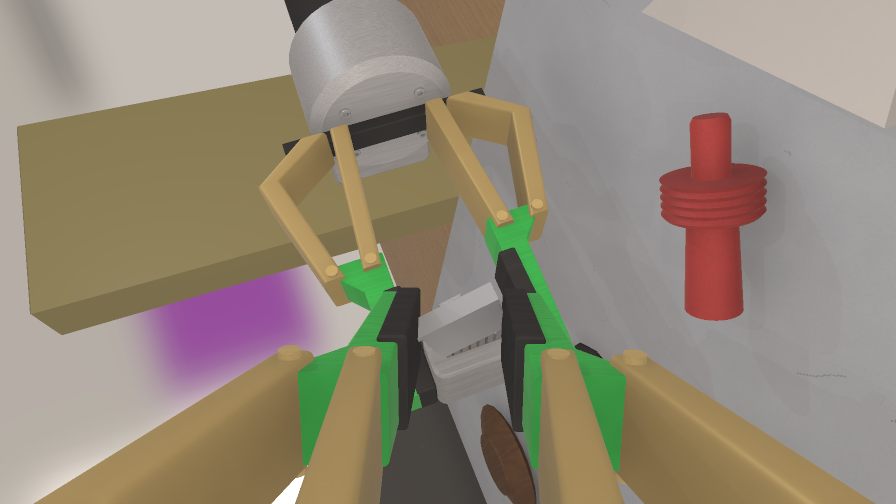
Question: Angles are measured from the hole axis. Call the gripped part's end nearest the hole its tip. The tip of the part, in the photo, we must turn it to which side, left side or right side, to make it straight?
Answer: left

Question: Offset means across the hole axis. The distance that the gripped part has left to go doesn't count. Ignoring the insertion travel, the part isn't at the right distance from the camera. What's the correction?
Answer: Move it farther from the camera.

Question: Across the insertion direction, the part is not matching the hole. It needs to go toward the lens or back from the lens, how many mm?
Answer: Back from the lens, 2.2 mm.

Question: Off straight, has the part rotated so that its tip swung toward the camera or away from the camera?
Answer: Away from the camera

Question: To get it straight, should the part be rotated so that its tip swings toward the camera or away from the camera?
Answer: Toward the camera

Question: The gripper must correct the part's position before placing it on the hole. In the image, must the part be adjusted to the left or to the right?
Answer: To the right

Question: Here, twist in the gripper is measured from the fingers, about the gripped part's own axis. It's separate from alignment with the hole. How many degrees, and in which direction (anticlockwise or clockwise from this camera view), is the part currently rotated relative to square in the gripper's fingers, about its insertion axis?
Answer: 22°, anticlockwise

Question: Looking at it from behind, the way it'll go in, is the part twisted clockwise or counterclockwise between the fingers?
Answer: counterclockwise

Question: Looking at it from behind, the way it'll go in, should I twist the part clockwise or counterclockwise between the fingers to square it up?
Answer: clockwise
